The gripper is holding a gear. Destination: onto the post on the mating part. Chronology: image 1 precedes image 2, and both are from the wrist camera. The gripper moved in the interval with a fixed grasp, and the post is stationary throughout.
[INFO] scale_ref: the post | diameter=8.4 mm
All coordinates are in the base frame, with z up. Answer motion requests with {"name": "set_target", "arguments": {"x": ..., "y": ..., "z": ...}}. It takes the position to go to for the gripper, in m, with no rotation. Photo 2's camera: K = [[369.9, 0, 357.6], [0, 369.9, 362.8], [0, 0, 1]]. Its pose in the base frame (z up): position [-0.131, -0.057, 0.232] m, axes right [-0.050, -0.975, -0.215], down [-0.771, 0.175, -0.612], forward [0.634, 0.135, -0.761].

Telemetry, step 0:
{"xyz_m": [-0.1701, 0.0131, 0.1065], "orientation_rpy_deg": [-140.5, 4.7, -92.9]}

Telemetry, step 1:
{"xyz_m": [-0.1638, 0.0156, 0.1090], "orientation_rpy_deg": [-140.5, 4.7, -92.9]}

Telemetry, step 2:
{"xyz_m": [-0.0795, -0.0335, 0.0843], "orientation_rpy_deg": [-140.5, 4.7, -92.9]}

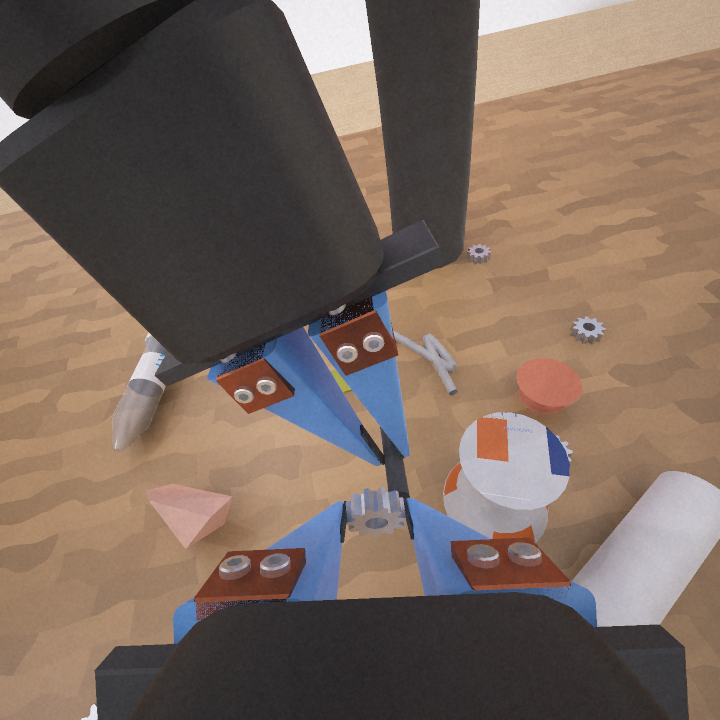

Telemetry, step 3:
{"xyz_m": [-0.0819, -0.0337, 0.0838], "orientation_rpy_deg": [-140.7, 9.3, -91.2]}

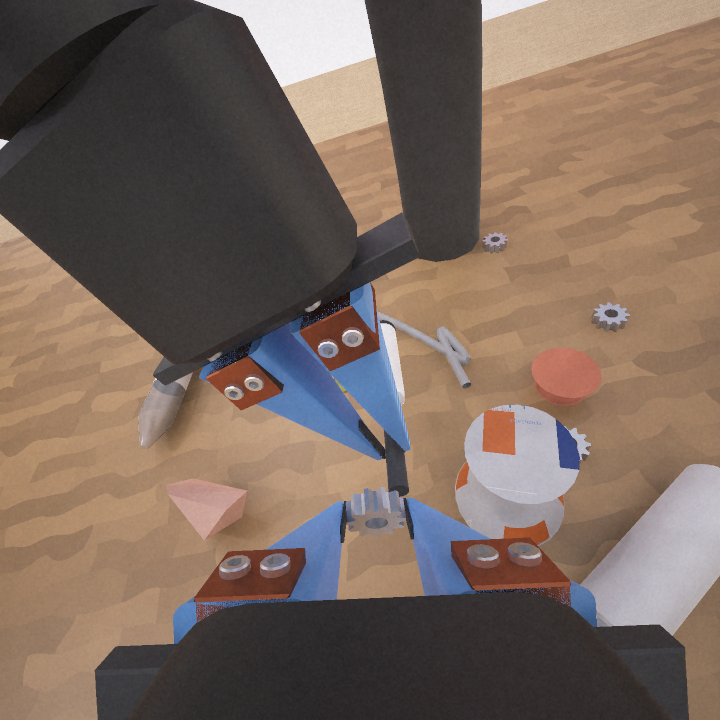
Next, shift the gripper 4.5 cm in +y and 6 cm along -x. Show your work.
Now at [-0.0819, -0.0337, 0.0838]
Move by [-0.0600, 0.0450, 0.0000]
x: -0.0819 - 0.0600 = -0.1419
y: -0.0337 + 0.0450 = 0.0113
z: 0.0838 + 0.0000 = 0.0838
So: {"name": "set_target", "arguments": {"x": -0.1419, "y": 0.0113, "z": 0.0838}}

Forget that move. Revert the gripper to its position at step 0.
{"name": "set_target", "arguments": {"x": -0.1701, "y": 0.0131, "z": 0.1065}}
